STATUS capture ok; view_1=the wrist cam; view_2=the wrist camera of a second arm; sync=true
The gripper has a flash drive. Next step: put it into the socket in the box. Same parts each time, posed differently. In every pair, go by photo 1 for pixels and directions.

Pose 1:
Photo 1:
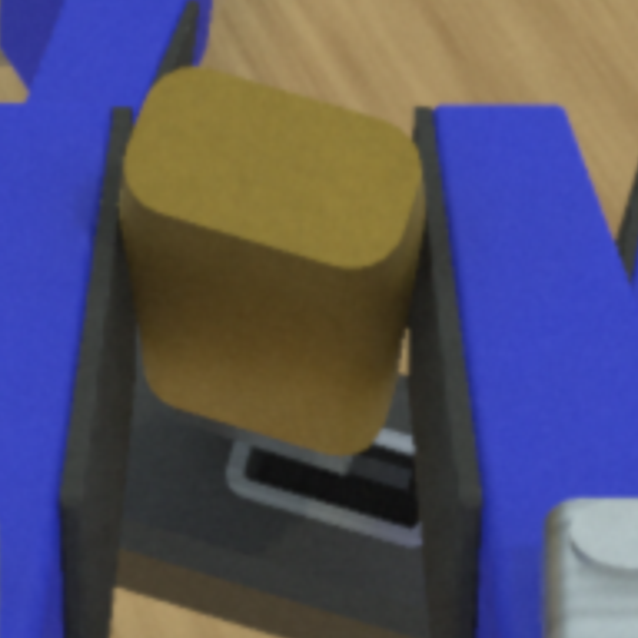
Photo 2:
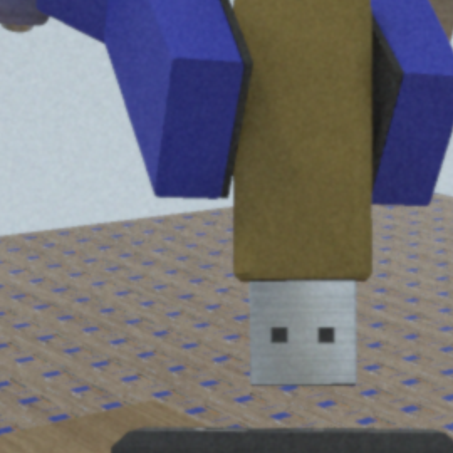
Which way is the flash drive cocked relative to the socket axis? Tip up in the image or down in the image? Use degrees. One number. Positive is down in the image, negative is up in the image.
1
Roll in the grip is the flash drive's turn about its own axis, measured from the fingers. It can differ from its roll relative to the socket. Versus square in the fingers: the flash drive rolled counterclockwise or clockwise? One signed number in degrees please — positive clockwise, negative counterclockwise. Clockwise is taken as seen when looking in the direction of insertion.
17
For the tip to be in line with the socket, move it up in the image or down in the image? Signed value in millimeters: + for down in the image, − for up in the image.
2.4
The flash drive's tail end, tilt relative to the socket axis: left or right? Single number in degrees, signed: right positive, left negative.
1

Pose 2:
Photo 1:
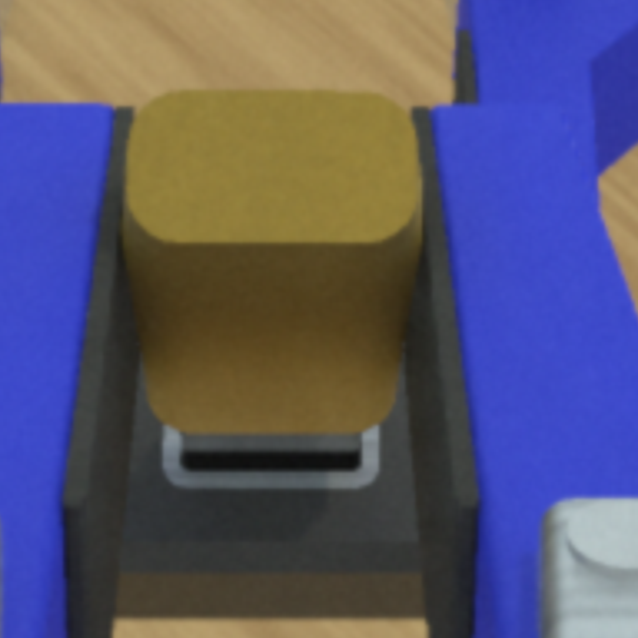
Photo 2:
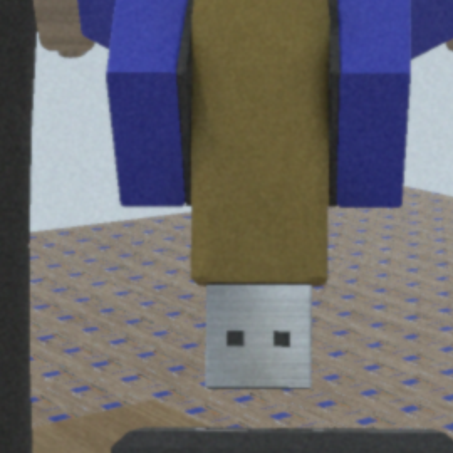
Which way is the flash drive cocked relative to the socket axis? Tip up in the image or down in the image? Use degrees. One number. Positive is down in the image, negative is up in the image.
0
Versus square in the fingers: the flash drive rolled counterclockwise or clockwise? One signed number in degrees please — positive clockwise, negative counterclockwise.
0
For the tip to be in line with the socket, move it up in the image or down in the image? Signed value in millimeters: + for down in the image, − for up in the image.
0.0
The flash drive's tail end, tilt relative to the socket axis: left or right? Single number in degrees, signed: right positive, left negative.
0

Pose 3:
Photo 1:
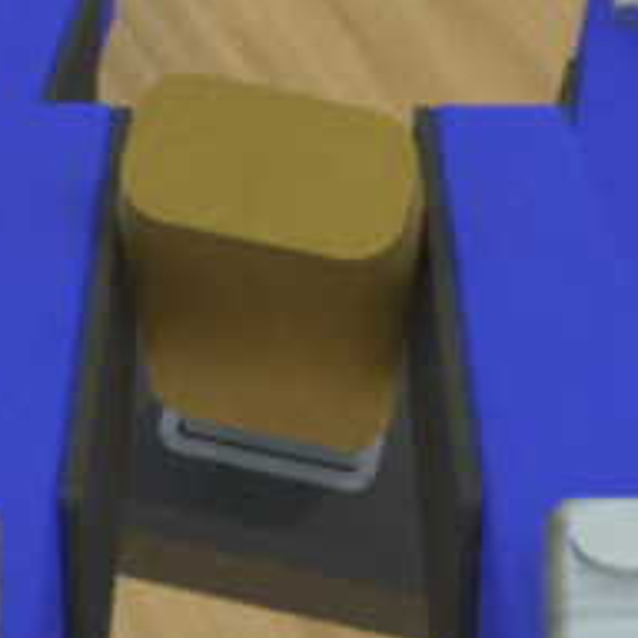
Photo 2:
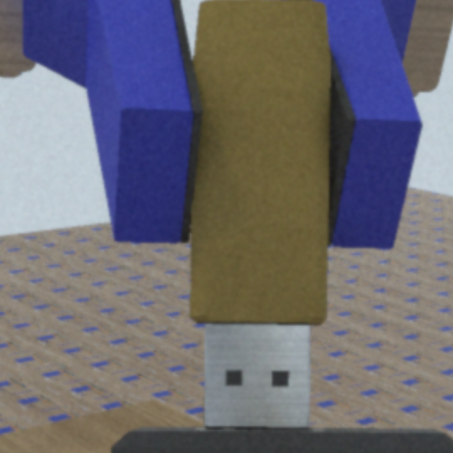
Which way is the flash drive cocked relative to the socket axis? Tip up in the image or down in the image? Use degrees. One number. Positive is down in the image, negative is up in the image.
0
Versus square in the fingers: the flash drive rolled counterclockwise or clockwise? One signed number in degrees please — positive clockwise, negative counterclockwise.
13
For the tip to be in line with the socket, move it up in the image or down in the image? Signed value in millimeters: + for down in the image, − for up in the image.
-0.1
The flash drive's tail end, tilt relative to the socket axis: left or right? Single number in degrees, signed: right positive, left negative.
0

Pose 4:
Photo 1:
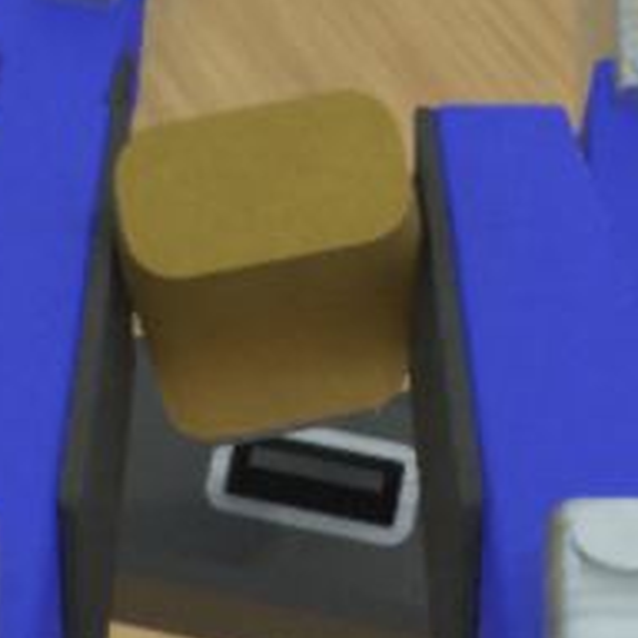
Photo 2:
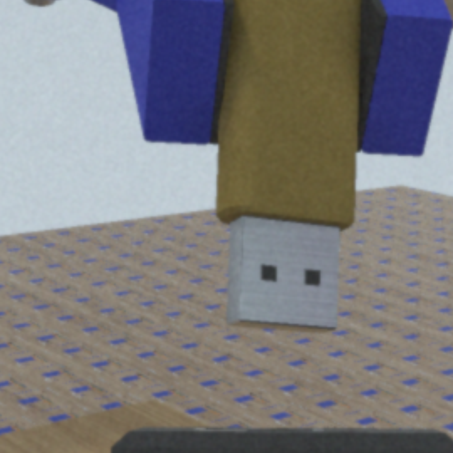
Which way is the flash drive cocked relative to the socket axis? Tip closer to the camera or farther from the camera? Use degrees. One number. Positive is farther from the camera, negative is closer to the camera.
5
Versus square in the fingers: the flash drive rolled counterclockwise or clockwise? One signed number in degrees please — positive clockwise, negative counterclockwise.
-11
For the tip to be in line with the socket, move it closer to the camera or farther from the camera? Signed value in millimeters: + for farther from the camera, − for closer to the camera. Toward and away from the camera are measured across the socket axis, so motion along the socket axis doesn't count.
-1.8
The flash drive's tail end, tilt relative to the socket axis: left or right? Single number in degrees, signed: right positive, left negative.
-2

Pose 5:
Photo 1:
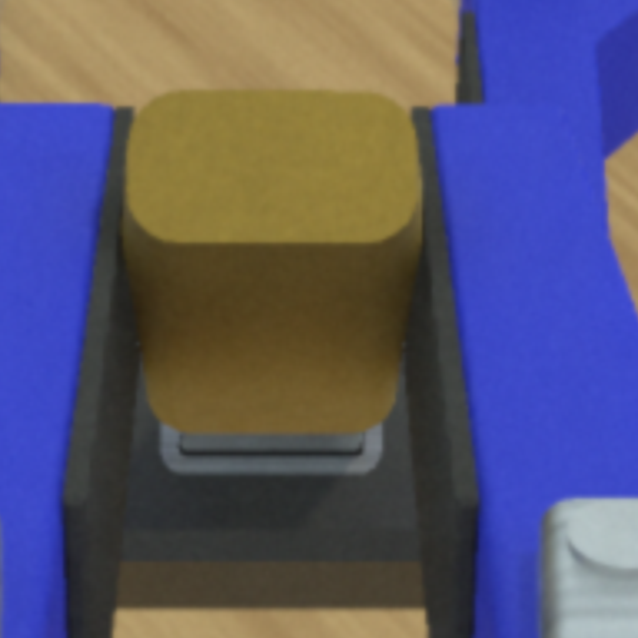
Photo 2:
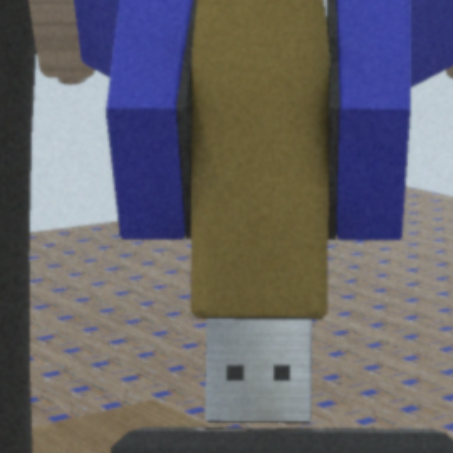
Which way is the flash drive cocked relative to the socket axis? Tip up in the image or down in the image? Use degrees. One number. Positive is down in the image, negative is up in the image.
0
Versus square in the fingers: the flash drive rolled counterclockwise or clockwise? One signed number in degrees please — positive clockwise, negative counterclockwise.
0
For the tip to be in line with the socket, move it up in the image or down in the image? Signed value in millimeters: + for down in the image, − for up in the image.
0.0
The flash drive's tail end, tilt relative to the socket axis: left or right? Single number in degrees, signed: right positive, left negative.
0
